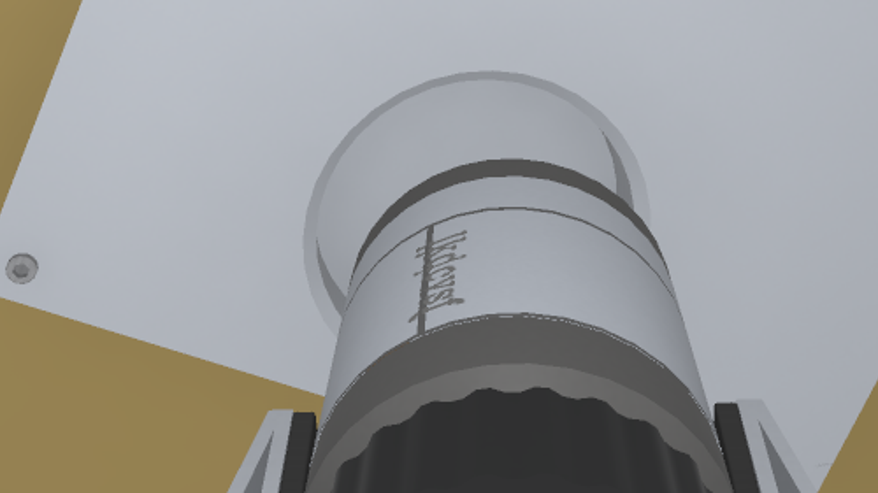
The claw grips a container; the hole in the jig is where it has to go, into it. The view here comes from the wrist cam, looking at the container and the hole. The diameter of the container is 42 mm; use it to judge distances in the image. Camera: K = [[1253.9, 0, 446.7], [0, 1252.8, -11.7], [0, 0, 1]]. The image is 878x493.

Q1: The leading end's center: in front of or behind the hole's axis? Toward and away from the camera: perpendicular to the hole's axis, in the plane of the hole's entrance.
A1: in front
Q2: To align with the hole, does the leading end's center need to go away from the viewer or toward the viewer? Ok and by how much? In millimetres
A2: away, 2.1 mm
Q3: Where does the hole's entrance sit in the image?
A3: (480, 238)
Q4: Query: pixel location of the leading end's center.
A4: (509, 301)
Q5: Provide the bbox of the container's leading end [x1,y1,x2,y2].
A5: [365, 167, 654, 427]
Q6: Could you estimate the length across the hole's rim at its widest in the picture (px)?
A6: 325 px
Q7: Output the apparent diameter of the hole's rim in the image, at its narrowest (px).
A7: 293 px
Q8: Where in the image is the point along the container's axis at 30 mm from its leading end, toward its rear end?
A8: (514, 440)
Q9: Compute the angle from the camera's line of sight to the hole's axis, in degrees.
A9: 27°
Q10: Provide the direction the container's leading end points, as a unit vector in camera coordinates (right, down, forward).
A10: [0.03, -0.26, 0.96]
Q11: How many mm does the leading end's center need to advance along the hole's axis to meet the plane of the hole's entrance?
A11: 23.7 mm
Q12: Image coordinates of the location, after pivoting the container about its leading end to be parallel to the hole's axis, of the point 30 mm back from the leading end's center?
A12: (561, 433)
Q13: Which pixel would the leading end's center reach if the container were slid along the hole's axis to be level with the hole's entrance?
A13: (480, 225)
